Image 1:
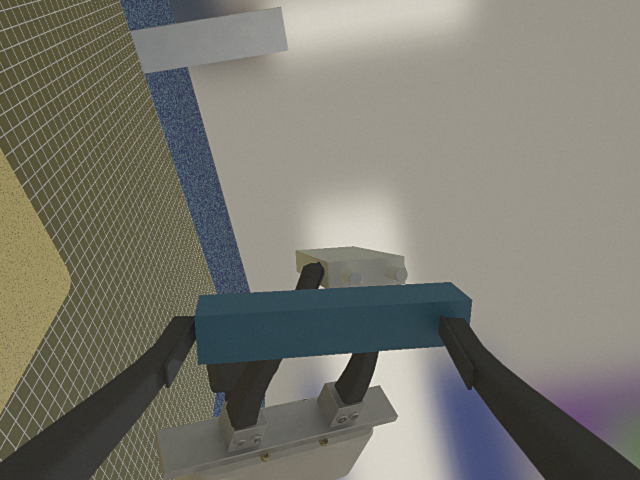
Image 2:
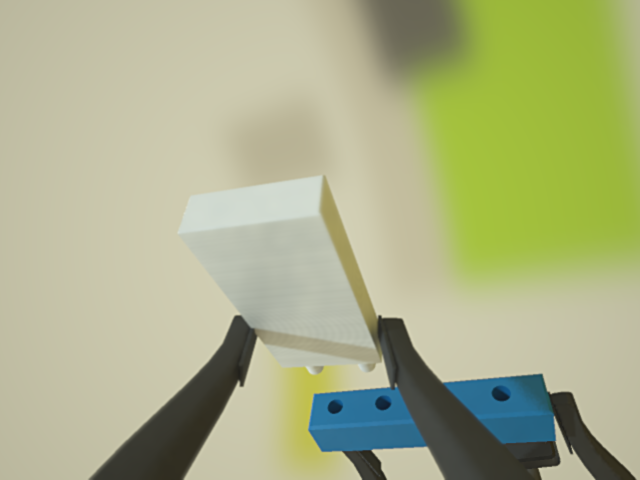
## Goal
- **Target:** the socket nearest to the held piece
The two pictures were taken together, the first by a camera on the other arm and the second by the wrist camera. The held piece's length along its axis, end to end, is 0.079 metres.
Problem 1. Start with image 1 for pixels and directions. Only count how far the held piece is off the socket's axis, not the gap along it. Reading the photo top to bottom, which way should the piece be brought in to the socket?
Toward the bottom
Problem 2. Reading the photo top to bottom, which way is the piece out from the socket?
Toward the top
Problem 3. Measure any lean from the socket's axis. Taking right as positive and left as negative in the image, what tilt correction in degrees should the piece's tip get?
-5°
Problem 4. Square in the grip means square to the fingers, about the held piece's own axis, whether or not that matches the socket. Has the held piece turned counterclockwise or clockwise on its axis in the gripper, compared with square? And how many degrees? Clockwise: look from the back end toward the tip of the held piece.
clockwise, 4°
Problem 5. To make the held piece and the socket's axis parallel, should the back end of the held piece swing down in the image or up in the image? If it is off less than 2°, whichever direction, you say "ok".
up
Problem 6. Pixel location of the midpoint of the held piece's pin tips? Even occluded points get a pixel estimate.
(379, 277)
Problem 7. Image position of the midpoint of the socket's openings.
(394, 303)
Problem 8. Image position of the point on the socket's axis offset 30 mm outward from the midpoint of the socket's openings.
(370, 272)
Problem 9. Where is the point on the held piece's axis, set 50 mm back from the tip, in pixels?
(340, 263)
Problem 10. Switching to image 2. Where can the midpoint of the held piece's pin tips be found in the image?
(341, 366)
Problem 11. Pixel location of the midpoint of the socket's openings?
(358, 404)
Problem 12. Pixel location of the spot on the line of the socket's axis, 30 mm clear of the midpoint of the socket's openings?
(331, 350)
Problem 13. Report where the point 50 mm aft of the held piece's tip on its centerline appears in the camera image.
(294, 281)
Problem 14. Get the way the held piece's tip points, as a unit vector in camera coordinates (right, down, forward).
[0.27, 0.62, 0.74]
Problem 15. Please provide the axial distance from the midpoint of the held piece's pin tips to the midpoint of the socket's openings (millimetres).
19.2 mm
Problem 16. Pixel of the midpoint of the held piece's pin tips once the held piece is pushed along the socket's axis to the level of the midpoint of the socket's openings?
(358, 399)
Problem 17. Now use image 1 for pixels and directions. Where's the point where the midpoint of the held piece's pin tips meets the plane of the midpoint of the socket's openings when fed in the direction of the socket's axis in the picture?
(395, 297)
